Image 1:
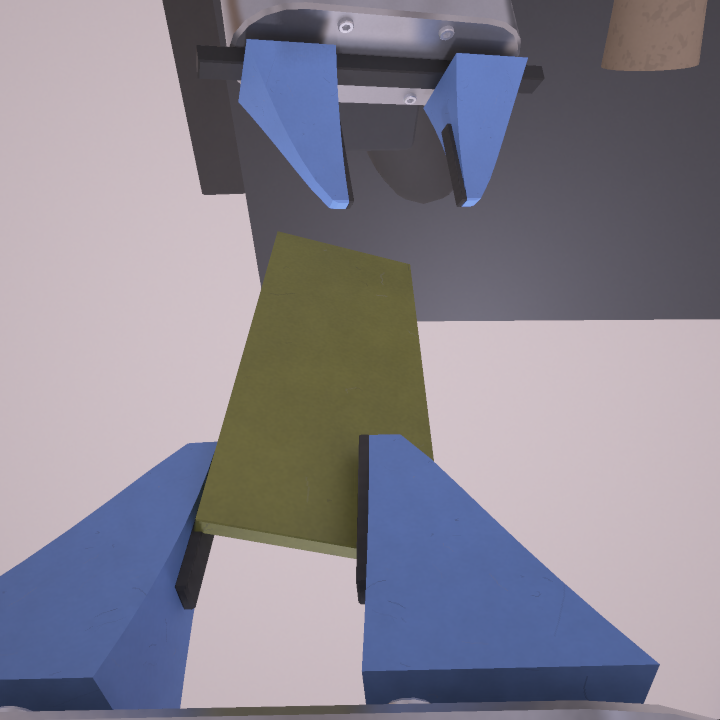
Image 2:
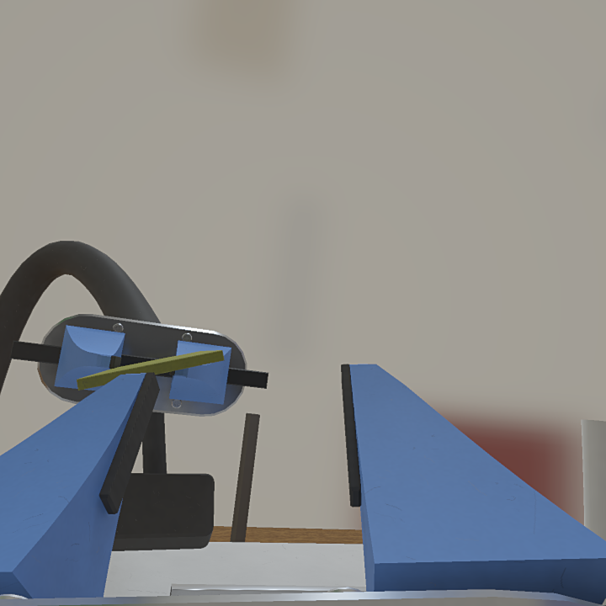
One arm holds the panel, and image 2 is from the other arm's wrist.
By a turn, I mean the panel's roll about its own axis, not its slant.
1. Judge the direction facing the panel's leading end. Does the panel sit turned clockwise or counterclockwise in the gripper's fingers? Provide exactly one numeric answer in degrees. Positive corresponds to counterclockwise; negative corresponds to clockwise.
+19
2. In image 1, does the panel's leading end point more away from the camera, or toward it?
Away
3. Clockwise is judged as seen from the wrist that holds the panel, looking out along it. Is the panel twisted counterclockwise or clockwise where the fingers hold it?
Clockwise
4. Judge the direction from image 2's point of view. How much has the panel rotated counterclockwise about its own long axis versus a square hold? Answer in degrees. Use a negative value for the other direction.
+19
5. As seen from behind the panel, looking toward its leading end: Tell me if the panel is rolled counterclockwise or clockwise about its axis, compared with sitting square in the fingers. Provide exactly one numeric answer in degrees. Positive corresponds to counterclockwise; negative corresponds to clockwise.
-19
